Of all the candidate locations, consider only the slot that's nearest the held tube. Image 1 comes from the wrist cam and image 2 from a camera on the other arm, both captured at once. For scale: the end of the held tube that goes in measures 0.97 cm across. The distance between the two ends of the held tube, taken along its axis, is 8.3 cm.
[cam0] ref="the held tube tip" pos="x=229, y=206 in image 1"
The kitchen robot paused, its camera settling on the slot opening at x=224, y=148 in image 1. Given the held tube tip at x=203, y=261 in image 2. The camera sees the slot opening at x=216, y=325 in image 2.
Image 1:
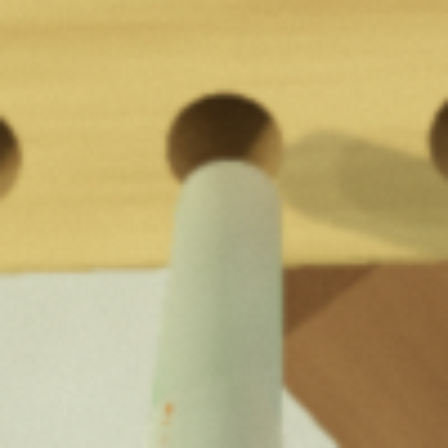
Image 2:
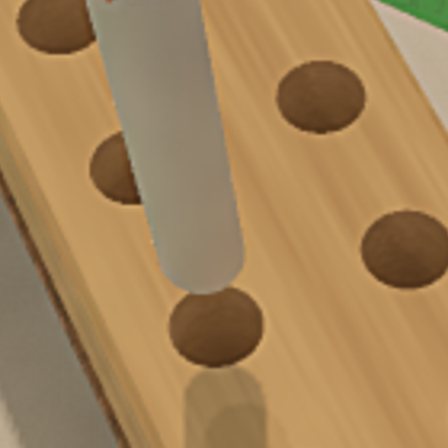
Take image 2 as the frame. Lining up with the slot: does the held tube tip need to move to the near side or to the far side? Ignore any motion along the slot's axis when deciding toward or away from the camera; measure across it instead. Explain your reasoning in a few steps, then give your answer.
Image 2: tip at x=203, y=261, slot at x=216, y=325
Image 1: tip at x=229, y=206, slot at x=224, y=148
Let g be the gap along the axis, d the offset away from image 2's camera, and s the offset to the right in image 2
s ≈ 0.2 mm
In image 2 it looks 7.2 mm out along the axis: 0.56 g + 0.83 d = 7.2
In image 1 it looks 0.8 mm across the axis (right is positive): -0.99 d + 0.11 s = 0.8
Solving: g = 14.0 mm, d = -0.8 mm
Answer: far side
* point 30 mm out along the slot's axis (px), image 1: x=215, y=282
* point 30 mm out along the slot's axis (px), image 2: x=179, y=160
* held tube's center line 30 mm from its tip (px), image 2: x=158, y=63
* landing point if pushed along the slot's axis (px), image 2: x=219, y=331
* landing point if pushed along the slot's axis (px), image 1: x=233, y=148
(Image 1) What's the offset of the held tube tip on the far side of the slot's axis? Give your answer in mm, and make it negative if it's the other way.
-0.1
